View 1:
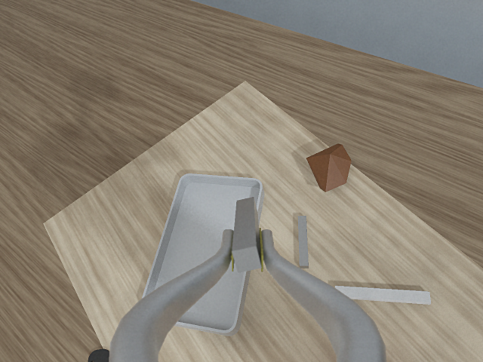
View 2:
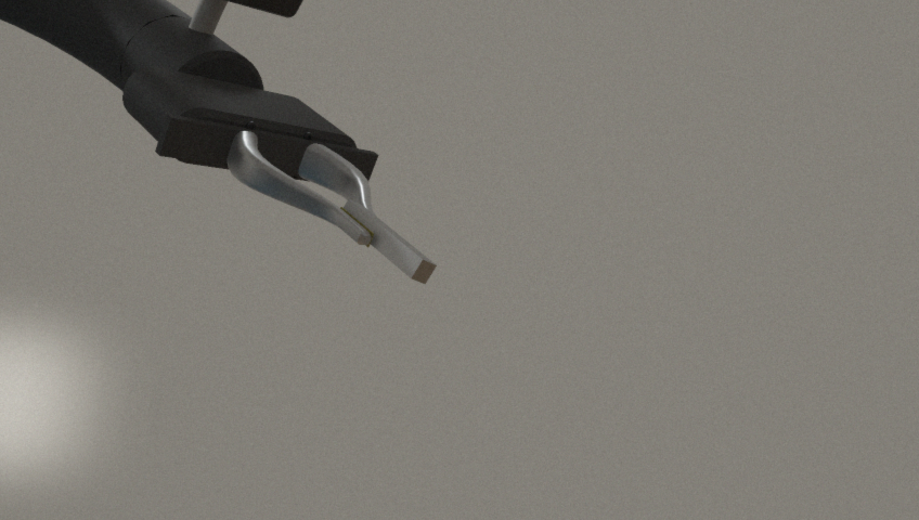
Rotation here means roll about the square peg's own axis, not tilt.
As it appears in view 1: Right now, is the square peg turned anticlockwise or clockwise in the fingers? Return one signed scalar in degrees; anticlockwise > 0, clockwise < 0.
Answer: 13
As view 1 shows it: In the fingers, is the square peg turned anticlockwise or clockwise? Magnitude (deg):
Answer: Anticlockwise, 13°
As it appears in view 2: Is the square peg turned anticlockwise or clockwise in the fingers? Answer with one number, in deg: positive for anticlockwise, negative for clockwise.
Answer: -13
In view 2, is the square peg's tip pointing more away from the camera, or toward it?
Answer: Toward
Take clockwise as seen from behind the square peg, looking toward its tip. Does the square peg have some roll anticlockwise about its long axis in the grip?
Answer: Yes
